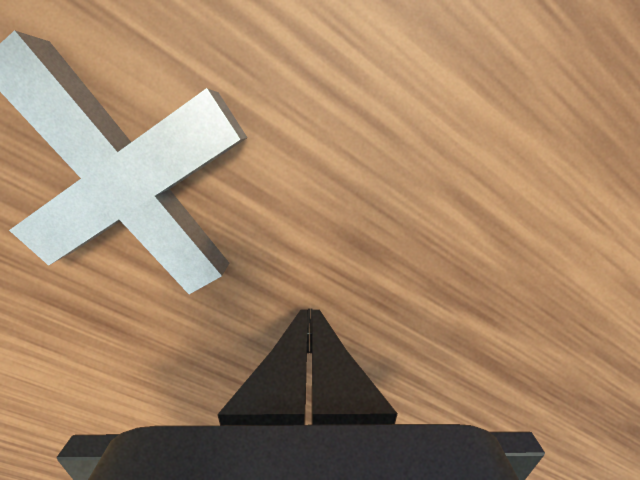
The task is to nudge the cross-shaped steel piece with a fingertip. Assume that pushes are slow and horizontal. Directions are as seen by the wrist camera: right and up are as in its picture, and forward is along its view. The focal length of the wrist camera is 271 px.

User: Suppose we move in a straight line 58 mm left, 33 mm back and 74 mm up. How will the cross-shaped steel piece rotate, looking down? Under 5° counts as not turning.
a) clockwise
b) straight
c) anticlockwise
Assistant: c
